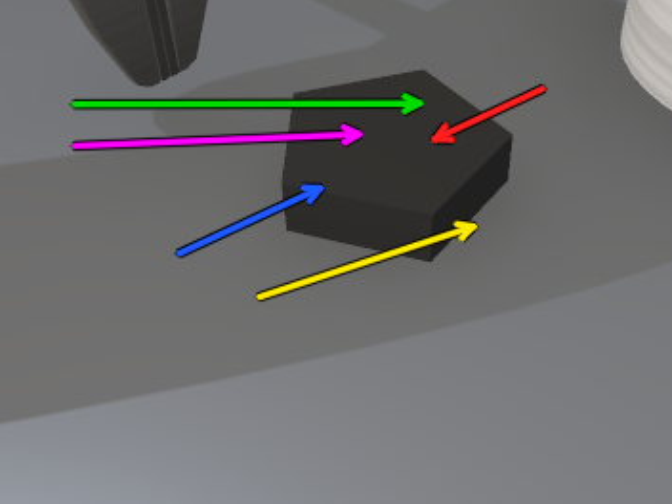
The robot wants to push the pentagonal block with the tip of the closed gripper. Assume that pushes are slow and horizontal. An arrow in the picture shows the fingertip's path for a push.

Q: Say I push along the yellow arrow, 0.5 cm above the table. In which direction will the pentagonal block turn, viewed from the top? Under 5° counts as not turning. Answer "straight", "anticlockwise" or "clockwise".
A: anticlockwise

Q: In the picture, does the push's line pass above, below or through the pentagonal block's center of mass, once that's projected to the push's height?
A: Below it

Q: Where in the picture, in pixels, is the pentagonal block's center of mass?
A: [389, 158]

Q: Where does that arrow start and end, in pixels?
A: From [259, 296] to [473, 226]
